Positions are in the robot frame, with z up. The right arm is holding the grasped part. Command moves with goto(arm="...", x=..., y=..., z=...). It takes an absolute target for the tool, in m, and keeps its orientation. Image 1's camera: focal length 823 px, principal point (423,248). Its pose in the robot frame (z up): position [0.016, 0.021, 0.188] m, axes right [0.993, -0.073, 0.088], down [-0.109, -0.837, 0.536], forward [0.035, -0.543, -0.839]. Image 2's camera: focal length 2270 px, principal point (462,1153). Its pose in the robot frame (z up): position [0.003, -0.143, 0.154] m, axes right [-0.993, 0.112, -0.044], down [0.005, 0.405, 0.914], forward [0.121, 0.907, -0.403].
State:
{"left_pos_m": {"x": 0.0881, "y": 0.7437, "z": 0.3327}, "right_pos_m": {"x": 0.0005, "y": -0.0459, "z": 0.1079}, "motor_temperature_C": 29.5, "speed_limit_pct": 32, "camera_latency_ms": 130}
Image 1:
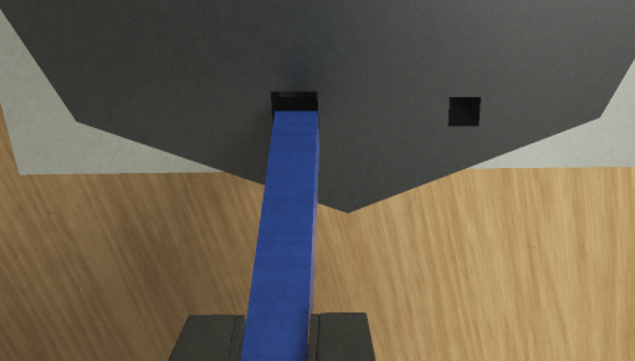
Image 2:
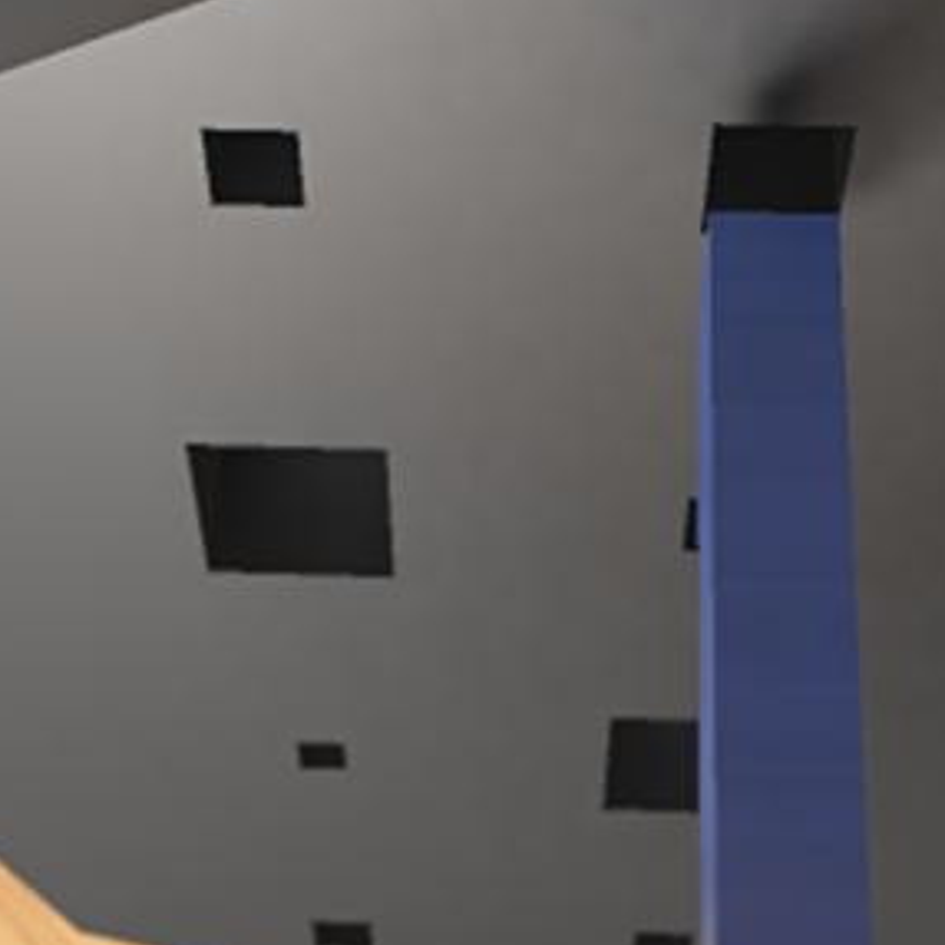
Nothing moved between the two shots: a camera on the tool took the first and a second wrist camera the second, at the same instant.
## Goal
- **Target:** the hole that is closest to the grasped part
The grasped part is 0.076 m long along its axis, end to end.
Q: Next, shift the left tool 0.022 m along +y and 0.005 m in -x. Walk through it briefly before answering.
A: Now at {"x": 0.0881, "y": 0.7437, "z": 0.3327}
Move by {"x": -0.0050, "y": 0.0220, "z": 0.0000}
x: 0.0881 - 0.0050 = 0.0831
y: 0.7437 + 0.0220 = 0.7657
z: 0.3327 + 0.0000 = 0.3327
Answer: goto(arm="left", x=0.0831, y=0.7657, z=0.3327)
